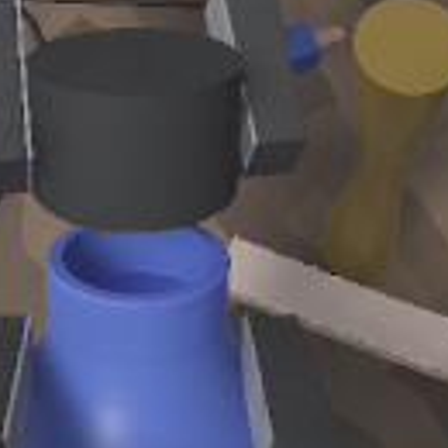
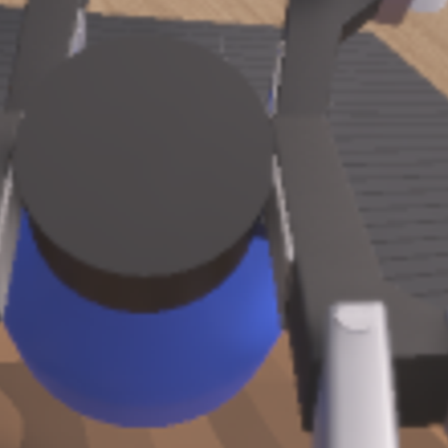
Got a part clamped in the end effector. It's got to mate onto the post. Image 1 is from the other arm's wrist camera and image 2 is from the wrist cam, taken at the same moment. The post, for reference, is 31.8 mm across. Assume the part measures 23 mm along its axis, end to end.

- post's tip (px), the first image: [137, 254]
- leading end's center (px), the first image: [135, 184]
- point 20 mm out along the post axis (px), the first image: [137, 147]
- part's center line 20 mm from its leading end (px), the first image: [134, 75]
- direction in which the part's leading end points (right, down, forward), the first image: [0.01, 0.95, 0.32]
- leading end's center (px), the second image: [143, 202]
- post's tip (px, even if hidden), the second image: [146, 186]
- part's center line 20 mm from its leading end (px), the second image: [144, 157]
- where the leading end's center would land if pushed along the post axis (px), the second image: [142, 222]
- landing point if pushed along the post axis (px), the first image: [135, 236]
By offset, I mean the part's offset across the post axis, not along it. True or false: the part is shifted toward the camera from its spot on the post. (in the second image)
True
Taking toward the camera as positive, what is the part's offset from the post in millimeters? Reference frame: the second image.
6.3 mm
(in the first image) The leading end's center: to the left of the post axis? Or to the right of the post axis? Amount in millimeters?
left, 0.5 mm
